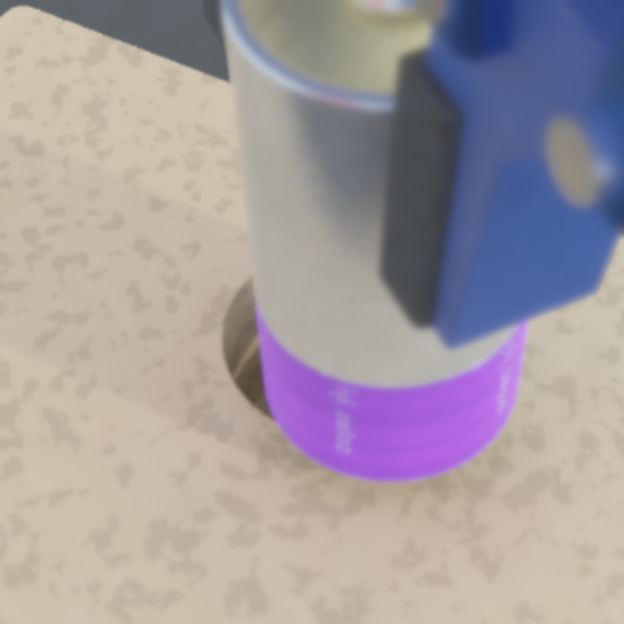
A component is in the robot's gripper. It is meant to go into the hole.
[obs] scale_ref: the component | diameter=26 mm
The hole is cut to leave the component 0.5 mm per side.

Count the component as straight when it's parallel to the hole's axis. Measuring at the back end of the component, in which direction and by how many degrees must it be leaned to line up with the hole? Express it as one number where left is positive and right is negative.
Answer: -2°
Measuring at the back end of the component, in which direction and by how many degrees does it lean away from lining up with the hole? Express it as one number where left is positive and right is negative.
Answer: +2°
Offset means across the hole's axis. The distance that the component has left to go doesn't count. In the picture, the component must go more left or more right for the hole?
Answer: More left
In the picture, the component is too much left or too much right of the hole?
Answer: Too much right
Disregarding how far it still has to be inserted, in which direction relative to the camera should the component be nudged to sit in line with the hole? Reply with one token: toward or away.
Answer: away
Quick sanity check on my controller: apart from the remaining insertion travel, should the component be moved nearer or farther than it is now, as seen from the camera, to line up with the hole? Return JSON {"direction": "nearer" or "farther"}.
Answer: {"direction": "farther"}
